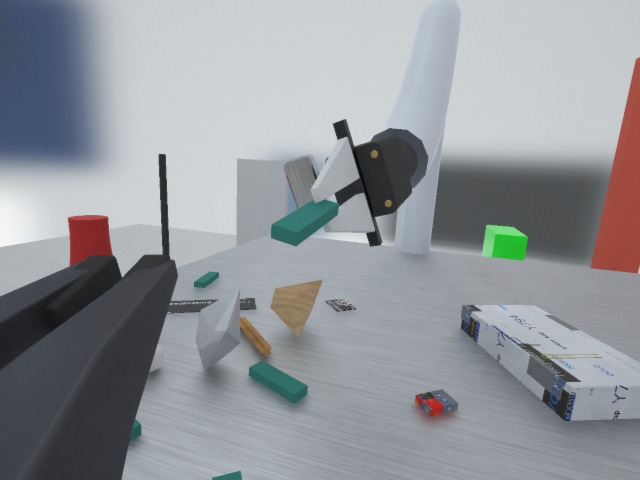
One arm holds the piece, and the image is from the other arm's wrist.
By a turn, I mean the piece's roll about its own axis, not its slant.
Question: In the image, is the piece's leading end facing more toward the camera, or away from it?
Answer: Toward
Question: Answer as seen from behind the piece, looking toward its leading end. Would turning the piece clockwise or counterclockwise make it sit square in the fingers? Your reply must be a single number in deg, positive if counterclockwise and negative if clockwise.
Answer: -27
